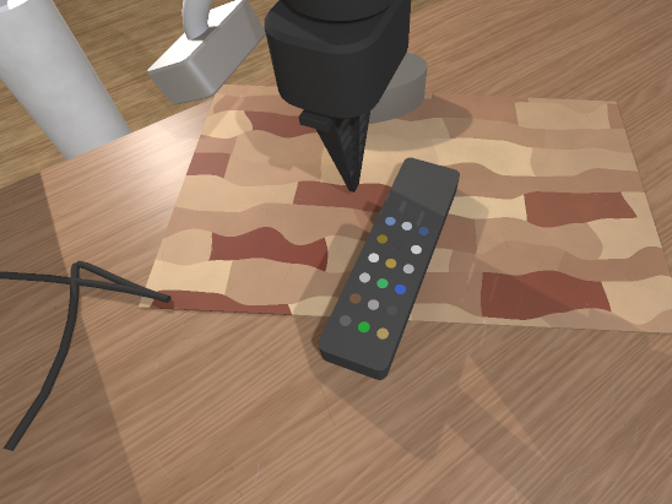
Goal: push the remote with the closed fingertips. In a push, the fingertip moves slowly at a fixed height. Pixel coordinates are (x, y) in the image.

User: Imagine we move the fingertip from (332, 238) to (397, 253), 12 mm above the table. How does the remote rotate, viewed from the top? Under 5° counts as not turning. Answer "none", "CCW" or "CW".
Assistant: none
